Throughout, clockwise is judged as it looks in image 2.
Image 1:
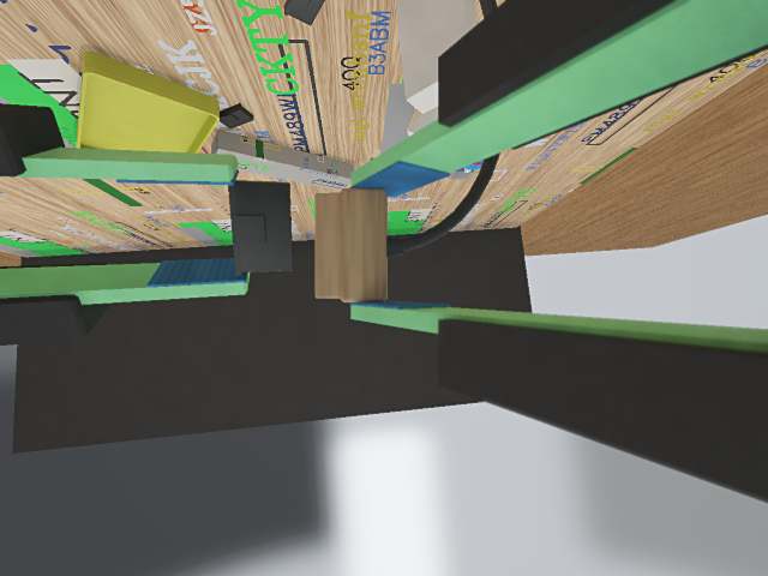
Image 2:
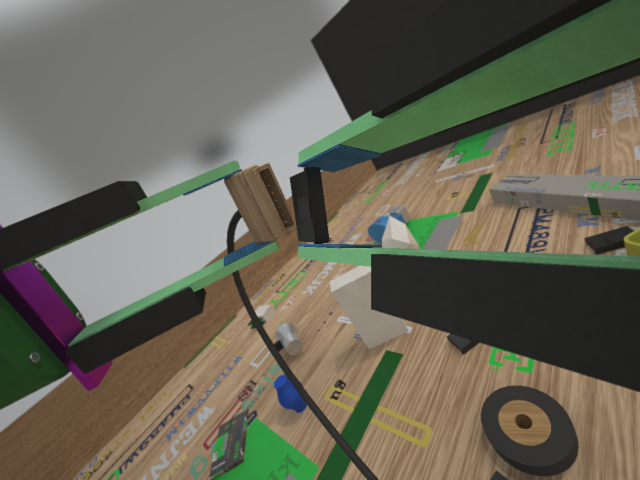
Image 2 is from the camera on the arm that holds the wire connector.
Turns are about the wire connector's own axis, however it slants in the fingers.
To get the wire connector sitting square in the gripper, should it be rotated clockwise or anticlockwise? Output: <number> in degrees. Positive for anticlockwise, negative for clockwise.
-10
